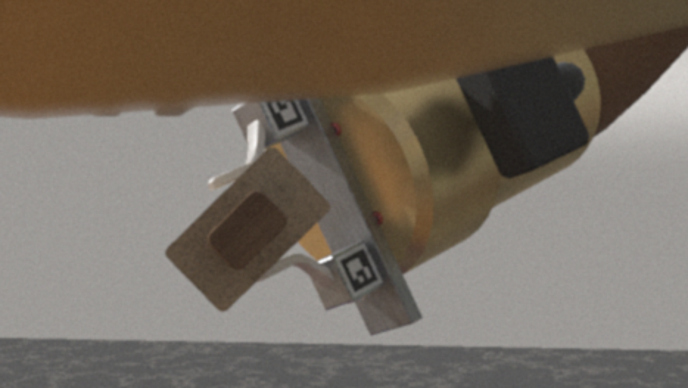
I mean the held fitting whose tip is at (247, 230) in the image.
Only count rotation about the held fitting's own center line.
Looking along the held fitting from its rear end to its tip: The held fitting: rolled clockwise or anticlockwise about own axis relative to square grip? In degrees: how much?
Clockwise, 19.0°
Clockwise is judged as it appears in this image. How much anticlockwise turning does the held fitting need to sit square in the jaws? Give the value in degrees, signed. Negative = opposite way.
-19.0
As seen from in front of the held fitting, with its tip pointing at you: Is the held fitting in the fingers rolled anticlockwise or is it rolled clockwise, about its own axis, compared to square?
Anticlockwise
